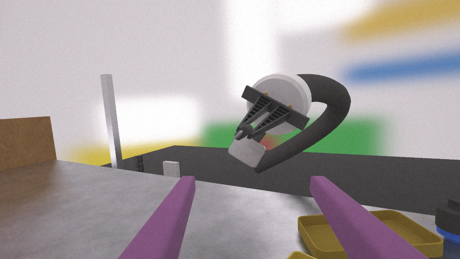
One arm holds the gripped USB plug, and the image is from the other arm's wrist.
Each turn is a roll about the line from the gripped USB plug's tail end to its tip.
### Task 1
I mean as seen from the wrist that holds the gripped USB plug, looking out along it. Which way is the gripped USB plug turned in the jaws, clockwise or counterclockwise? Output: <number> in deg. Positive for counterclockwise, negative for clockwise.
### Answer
19
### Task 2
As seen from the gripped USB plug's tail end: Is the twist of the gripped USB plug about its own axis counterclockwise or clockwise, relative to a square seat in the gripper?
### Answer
Counterclockwise
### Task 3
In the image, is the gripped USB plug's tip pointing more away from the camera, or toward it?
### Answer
Toward
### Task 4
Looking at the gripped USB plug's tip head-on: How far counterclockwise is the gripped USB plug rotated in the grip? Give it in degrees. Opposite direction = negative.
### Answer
-19
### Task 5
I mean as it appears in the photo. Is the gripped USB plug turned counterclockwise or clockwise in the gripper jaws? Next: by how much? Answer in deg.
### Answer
Clockwise, 19°
